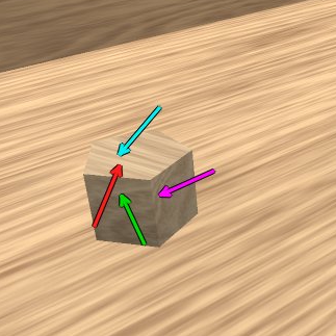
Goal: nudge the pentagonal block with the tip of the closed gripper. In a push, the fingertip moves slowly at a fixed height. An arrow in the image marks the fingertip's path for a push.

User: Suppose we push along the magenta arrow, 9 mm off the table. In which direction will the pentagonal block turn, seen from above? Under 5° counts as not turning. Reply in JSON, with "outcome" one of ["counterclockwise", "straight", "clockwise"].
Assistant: {"outcome": "straight"}
